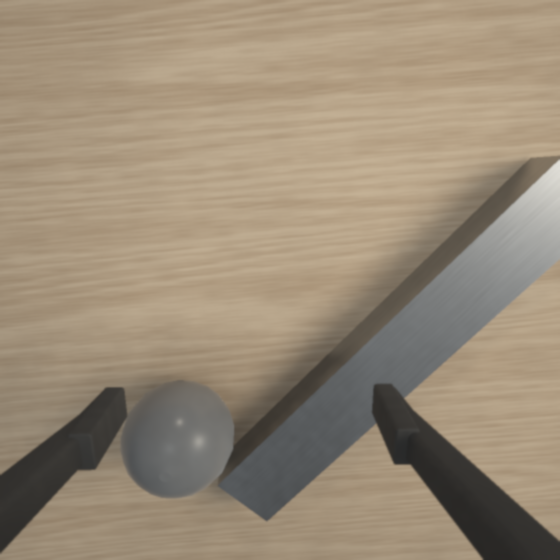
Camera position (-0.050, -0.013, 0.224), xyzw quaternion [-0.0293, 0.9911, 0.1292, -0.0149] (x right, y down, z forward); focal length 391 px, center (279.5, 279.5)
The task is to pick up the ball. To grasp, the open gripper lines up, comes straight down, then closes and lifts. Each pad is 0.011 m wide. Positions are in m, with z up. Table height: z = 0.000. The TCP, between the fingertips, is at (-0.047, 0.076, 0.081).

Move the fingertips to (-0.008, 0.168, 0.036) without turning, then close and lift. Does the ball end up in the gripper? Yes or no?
No

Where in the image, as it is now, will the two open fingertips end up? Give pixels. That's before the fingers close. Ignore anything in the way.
(91, 496) and (266, 492)

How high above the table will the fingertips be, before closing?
0.036 m

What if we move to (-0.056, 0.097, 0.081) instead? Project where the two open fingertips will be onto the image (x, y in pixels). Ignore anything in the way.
(149, 445) and (387, 441)

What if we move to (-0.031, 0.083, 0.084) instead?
(83, 418) and (332, 415)

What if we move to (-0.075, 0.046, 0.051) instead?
(209, 311) and (424, 309)

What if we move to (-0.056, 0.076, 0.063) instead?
(160, 381) and (382, 378)
